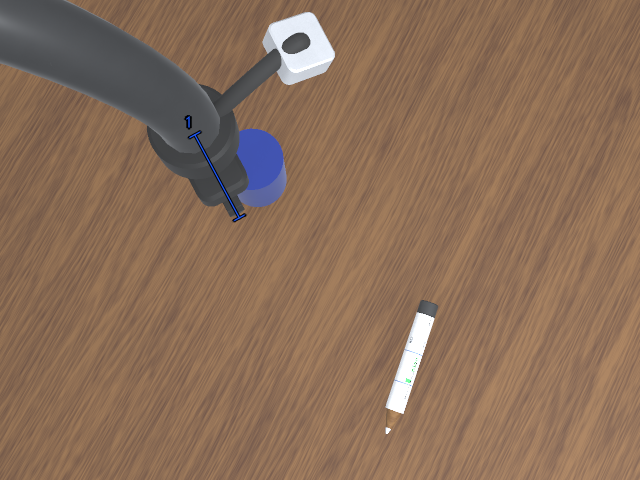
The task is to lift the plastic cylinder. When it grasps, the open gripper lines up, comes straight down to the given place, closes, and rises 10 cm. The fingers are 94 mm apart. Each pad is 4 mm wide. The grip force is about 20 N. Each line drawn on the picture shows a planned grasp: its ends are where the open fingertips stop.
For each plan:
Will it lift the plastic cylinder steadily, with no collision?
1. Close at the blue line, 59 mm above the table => No.
